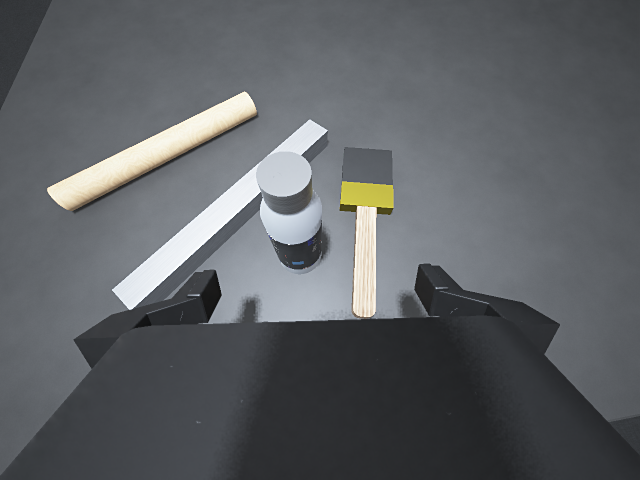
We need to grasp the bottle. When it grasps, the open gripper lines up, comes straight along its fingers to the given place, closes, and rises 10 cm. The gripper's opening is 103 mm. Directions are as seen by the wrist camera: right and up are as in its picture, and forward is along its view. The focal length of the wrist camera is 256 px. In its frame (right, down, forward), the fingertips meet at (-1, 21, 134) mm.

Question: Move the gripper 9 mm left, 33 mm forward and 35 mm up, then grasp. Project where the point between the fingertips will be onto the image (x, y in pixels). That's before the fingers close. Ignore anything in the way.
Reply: (304, 217)

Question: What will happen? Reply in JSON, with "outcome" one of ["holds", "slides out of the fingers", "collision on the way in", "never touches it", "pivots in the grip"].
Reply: {"outcome": "holds"}

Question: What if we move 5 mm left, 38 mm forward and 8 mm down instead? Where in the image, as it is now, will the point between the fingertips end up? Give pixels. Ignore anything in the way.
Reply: (310, 283)

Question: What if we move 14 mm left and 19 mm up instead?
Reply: (292, 243)

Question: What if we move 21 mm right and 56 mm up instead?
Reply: (357, 173)

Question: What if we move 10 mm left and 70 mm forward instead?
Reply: (306, 266)

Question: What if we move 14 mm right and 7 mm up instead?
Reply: (345, 266)

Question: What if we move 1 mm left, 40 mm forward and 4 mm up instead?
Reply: (317, 265)

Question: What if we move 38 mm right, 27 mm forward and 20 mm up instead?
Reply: (379, 241)

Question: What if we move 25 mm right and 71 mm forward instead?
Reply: (350, 266)
